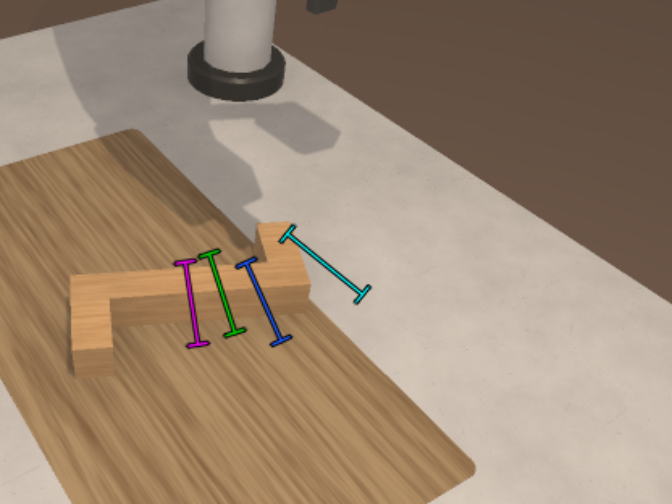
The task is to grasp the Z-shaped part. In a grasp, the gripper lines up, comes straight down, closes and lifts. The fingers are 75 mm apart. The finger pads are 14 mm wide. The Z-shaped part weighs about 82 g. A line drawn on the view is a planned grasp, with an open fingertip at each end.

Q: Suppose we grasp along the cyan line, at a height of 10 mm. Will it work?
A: No.
